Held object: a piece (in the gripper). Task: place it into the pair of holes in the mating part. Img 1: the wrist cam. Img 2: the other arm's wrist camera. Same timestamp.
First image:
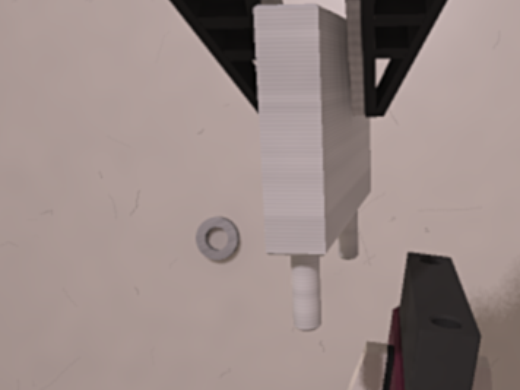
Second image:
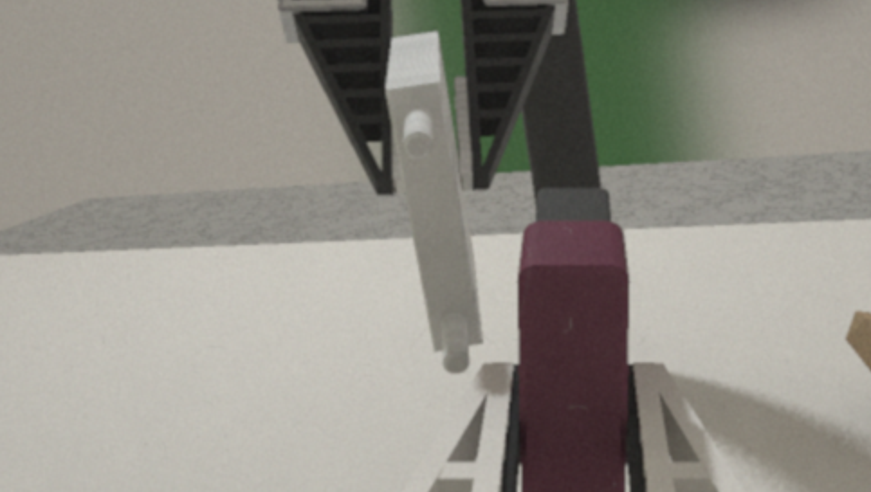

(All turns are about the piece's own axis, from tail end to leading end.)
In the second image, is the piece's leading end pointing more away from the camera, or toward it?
toward

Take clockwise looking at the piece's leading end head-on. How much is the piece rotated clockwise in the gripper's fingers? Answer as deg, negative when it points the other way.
-6

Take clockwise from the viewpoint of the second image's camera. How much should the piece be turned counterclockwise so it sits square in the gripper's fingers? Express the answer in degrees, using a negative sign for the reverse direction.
-6
